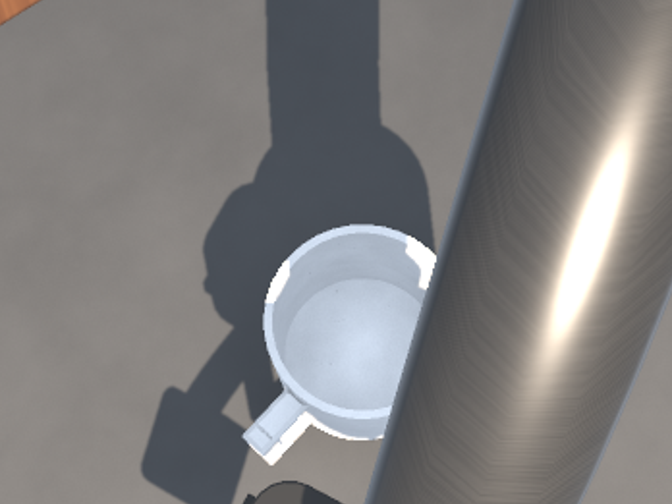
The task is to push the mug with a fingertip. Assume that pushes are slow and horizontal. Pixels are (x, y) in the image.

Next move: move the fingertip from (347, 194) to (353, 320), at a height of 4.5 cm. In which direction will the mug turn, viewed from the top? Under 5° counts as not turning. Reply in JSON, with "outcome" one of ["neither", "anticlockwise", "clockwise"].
{"outcome": "neither"}
